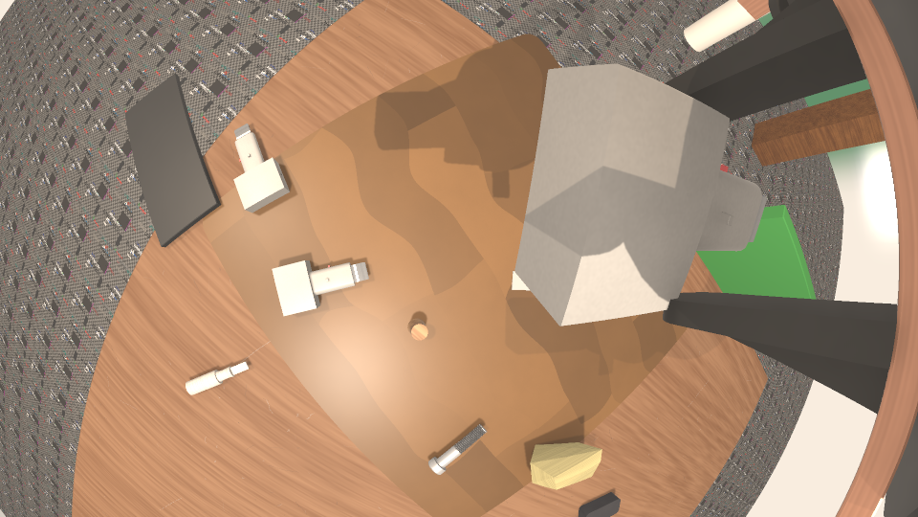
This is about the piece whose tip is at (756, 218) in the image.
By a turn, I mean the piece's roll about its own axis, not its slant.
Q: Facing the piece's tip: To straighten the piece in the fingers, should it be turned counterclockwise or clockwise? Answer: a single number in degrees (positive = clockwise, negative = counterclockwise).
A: 26
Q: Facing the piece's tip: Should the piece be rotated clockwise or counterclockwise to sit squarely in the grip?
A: clockwise
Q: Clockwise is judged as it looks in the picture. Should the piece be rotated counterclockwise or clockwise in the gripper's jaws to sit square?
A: counterclockwise
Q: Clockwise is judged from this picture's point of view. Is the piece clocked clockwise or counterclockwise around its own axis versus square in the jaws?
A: clockwise
